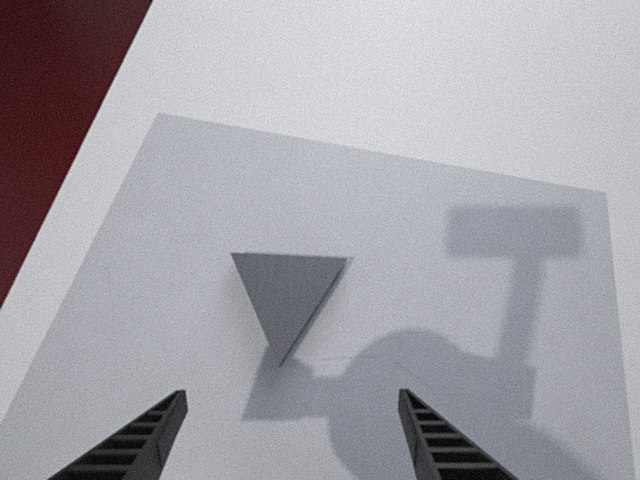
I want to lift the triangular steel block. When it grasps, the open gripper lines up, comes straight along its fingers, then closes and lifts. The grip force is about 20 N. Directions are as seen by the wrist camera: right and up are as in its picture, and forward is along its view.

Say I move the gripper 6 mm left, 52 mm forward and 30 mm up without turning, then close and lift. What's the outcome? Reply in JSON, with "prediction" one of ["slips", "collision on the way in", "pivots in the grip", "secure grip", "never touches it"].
{"prediction": "slips"}

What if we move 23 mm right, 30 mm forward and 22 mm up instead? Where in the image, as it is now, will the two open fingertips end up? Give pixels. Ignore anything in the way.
(259, 323) and (433, 323)

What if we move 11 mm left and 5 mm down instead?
(158, 413) and (369, 411)
